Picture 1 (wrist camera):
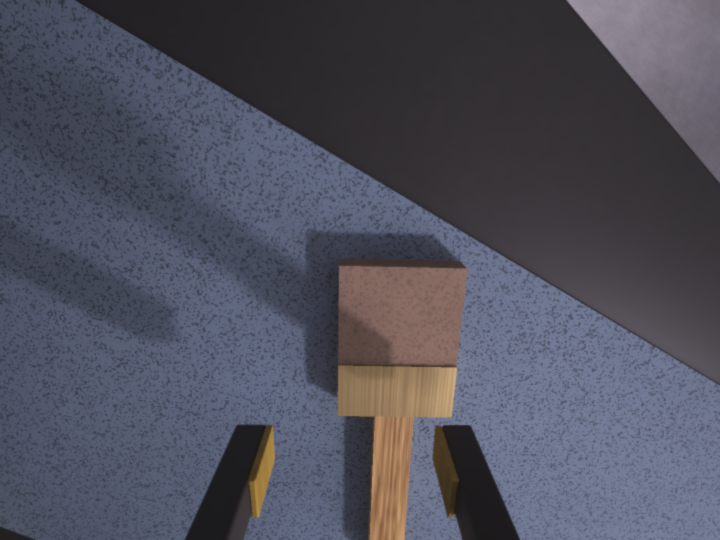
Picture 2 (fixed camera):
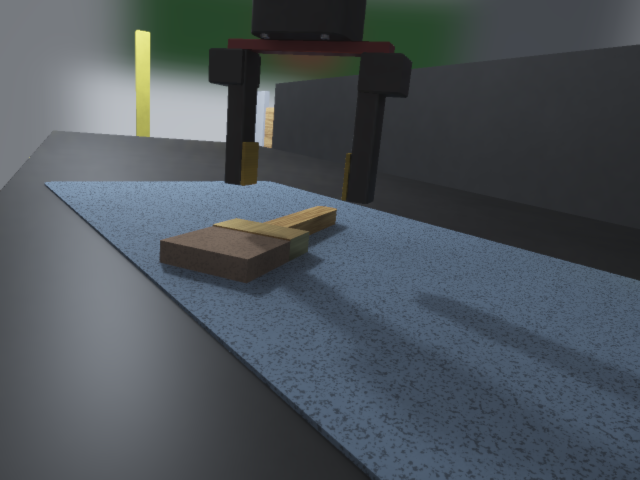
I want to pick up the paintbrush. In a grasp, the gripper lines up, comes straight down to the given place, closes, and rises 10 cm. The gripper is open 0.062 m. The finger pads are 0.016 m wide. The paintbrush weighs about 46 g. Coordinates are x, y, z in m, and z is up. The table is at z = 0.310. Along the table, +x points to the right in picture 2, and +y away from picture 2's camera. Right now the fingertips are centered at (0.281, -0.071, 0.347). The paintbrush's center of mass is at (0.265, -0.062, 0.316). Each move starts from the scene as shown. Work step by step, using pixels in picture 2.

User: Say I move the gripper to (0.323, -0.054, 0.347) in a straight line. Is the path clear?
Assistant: Path of the gripper's tip: (296, 191) to (364, 193)
Height above the table: 0.037 m to 0.037 m
Nothing is in the way.
Answer: Yes.

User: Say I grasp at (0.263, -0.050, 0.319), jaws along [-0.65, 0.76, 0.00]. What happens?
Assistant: Open fingertips: (242, 217) and (296, 239)
Their height above the table: 0.009 m
Way in: a finger hits the paintbrush at (308, 232).
Answer: A finger hits the paintbrush on the way in.

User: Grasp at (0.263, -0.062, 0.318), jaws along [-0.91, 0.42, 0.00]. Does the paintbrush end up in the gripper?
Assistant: Open fingertips: (224, 225) and (309, 243)
Their height above the table: 0.008 m
Way in: clear.
The fingers overlap it by 0.005 m from their tips.
Width at the pads: 0.052 m
Once gripped, the pads press on it head-on.
Weight: about 46 g
Center of mass: (267, 236), 0.000 m horizontally from the middle of where it's gripped
The pads can hold that.
Answer: Yes.

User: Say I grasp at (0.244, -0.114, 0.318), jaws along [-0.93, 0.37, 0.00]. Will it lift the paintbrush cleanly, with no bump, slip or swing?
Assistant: Open fingertips: (167, 242) and (269, 263)
Their height above the table: 0.008 m
Way in: clear.
The fingers overlap it by 0.004 m from their tips.
Width at the pads: 0.051 m
Once gripped, the pads press on it head-on.
Weight: about 46 g
Center of mass: (267, 236), 0.057 m horizontally from the middle of where it's gripped
The pads can hold that.
Answer: Yes.

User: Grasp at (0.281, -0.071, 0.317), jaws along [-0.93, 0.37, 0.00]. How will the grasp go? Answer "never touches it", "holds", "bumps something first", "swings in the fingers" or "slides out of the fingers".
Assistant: Open fingertips: (248, 232) and (340, 249)
Their height above the table: 0.007 m
Way in: a finger hits the paintbrush at (224, 222).
Answer: bumps something first
